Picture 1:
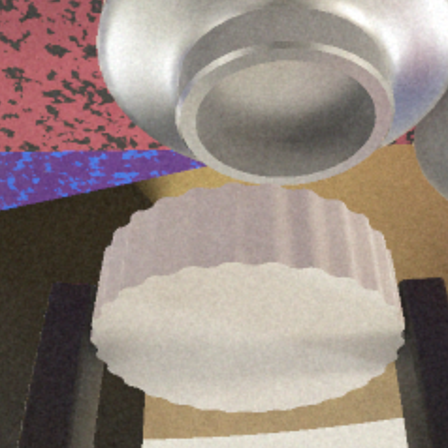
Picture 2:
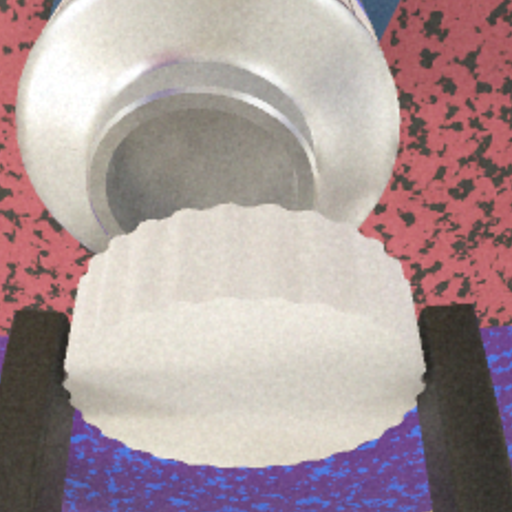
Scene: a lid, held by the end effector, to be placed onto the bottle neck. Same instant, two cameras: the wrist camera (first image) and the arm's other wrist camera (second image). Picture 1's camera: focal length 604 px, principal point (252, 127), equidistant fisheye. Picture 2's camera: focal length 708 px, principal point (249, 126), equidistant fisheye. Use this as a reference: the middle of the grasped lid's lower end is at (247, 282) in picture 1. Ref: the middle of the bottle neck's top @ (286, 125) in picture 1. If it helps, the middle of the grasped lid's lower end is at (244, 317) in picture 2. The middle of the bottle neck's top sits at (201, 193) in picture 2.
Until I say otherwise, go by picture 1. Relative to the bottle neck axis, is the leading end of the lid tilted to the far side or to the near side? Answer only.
Far side

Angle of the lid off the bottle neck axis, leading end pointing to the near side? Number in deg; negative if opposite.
-10

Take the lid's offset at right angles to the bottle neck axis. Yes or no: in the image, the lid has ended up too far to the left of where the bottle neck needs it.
Yes

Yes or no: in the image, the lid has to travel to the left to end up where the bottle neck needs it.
No

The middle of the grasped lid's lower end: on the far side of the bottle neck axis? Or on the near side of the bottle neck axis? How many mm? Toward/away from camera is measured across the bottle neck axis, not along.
2 mm to the far side

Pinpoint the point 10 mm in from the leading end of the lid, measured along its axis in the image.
(247, 323)

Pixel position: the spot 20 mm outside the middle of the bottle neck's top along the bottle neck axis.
(290, 194)

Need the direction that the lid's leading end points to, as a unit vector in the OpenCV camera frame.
[-0.01, -0.65, 0.76]

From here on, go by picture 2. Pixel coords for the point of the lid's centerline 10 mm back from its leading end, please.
(244, 365)

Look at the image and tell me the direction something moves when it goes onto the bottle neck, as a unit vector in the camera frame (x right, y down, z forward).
[-0.01, -0.51, 0.86]

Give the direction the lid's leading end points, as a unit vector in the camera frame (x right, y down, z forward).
[-0.01, -0.65, 0.76]

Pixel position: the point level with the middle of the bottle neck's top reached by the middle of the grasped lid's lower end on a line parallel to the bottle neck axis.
(244, 186)

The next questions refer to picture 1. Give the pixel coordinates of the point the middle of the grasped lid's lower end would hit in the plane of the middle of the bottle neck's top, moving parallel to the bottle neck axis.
(246, 131)
